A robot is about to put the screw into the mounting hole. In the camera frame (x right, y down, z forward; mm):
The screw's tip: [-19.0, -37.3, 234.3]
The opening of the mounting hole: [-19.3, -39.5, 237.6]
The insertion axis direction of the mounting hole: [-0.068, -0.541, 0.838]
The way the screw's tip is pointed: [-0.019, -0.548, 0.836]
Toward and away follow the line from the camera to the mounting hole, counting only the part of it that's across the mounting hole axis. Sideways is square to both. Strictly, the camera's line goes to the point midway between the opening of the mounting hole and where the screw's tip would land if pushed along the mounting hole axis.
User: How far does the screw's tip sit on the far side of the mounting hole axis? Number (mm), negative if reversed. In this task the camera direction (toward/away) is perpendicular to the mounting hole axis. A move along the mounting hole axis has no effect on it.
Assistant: 0.0
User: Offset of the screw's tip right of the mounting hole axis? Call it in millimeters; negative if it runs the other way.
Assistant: 0.0
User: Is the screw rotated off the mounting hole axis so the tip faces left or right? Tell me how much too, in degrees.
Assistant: Right, 3 deg
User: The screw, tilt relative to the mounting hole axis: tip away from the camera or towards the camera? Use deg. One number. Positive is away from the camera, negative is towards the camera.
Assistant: -1
